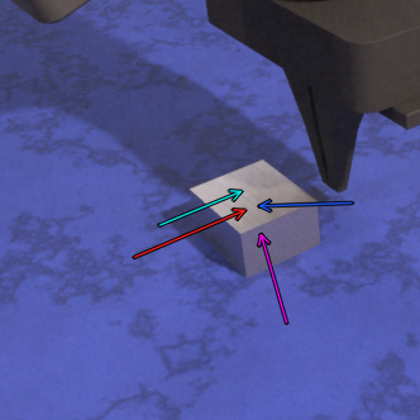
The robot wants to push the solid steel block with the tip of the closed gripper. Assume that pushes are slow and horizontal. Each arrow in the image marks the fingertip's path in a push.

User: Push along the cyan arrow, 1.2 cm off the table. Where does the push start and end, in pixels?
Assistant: From (159, 225) to (241, 191)

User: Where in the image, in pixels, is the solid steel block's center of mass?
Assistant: (255, 216)

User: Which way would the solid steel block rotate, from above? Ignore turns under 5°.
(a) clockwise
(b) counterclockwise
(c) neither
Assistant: a
